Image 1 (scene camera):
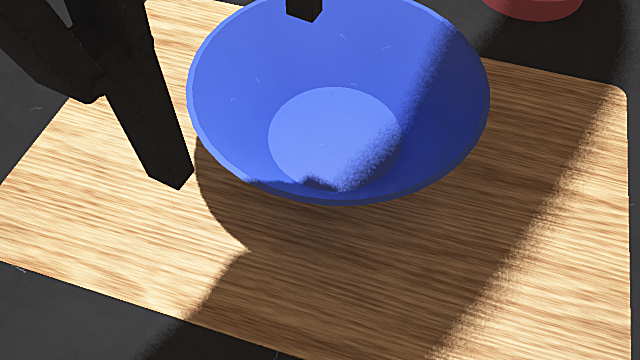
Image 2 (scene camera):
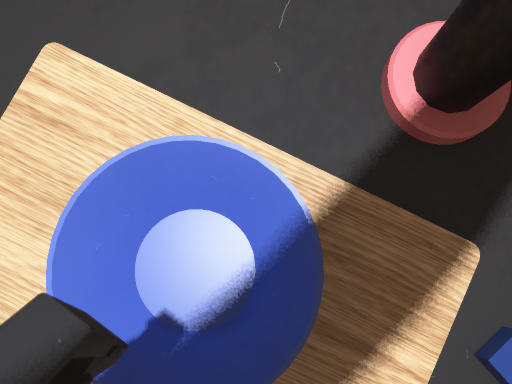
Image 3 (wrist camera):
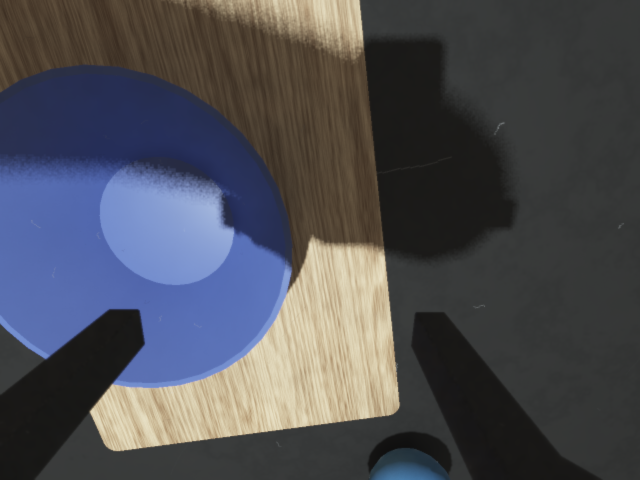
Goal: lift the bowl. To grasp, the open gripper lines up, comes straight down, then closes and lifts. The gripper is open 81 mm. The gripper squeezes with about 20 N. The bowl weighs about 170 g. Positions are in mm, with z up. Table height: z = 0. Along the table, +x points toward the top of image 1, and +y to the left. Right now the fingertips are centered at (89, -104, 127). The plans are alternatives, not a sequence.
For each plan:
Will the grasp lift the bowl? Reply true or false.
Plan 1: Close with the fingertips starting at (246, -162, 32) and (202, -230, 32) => false
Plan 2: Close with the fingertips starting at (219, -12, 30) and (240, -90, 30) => false
